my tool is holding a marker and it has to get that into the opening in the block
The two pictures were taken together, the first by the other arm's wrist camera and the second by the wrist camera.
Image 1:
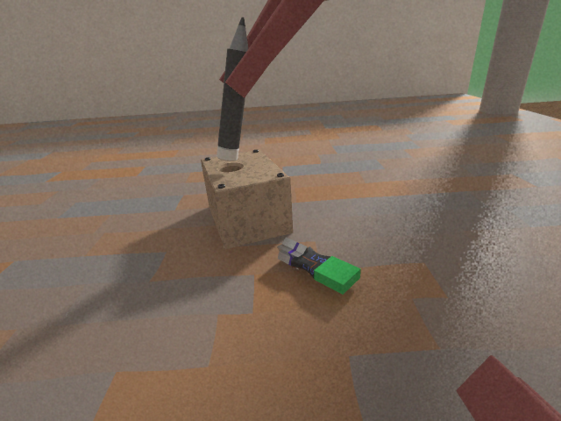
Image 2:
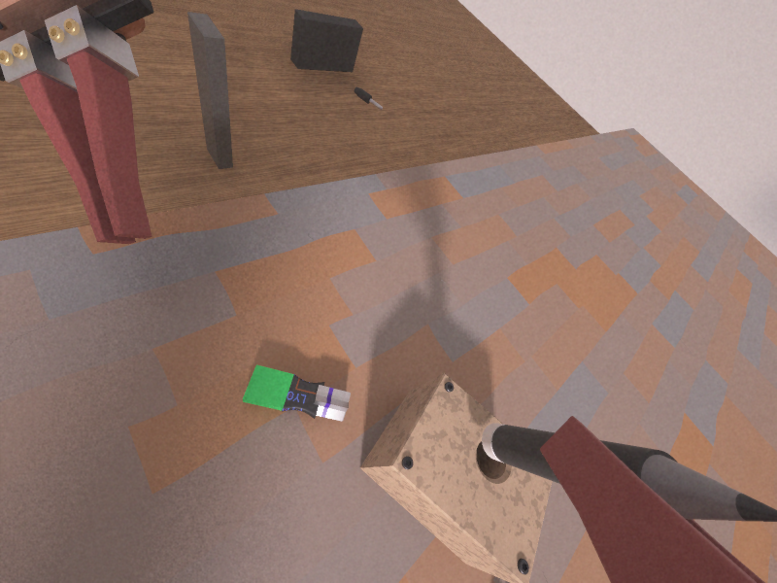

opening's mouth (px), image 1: [230, 167]
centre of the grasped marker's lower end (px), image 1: [227, 158]
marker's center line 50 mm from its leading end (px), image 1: [234, 88]
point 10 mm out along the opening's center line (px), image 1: [228, 155]
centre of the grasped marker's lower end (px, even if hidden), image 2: [495, 440]
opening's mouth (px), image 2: [493, 458]
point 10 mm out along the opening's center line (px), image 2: [507, 457]
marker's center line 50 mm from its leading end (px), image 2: [584, 464]
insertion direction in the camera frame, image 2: [-0.36, 0.48, 0.80]
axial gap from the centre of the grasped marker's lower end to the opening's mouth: 9.6 mm
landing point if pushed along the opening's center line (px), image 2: [483, 442]
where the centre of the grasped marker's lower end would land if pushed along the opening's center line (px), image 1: [228, 171]
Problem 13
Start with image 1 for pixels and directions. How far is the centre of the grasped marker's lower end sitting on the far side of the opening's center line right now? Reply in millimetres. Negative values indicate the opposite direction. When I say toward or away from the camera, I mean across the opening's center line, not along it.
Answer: -8.0
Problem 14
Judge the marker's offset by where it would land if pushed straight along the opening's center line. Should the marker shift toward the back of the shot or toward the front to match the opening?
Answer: Toward the back
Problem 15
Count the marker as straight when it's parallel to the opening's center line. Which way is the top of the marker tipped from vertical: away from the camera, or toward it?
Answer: away
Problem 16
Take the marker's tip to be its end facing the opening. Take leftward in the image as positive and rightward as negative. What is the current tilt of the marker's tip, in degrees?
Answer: 14°
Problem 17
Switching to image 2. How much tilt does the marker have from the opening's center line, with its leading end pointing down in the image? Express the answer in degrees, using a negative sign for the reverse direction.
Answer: -12
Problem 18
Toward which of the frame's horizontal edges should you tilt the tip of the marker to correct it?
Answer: Toward the bottom edge
